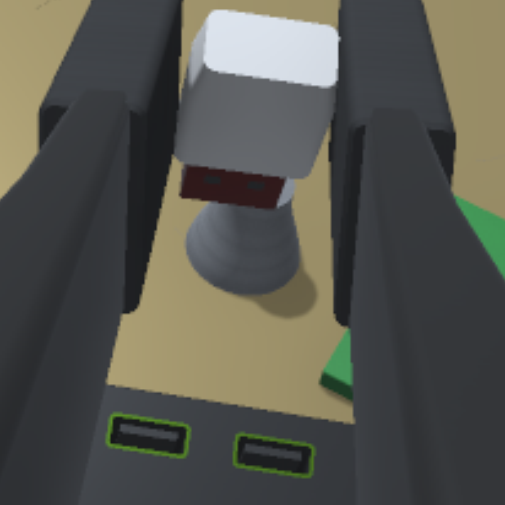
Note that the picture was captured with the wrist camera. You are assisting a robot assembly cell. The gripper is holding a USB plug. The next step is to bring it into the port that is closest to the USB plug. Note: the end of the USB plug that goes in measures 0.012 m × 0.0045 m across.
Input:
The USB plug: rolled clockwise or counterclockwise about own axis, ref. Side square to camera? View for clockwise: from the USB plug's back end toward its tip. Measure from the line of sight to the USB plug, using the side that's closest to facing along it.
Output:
Counterclockwise

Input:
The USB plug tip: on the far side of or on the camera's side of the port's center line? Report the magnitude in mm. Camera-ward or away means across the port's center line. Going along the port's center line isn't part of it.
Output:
1.1 mm to the camera's side

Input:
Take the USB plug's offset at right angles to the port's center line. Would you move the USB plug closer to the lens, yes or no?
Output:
No
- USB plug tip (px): (228, 189)
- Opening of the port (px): (148, 435)
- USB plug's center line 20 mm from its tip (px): (254, 105)
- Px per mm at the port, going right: 6.1
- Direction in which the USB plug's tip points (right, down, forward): [-0.18, 0.55, 0.82]
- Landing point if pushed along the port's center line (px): (153, 443)
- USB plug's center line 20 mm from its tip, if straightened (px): (254, 99)
